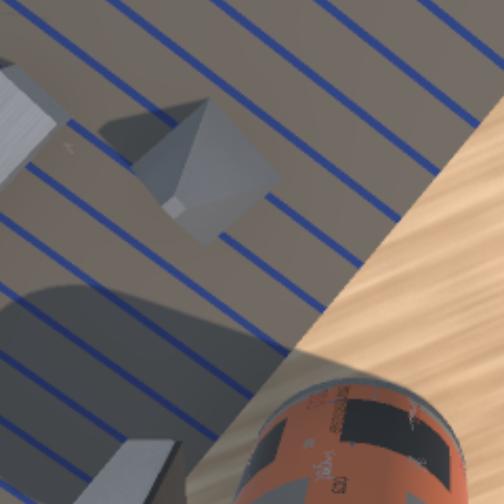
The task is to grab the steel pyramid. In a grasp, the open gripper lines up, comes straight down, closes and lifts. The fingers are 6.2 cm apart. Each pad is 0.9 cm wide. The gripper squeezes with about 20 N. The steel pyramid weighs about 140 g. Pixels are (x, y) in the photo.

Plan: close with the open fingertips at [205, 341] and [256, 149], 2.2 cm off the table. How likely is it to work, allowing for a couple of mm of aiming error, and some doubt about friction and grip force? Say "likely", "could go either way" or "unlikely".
unlikely
